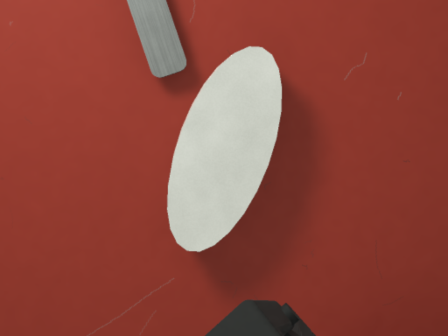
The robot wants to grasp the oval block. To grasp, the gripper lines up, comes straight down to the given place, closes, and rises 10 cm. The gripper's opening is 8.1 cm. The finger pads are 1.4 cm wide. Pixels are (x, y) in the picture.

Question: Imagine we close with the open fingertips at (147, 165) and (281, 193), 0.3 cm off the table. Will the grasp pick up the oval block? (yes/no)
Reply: yes
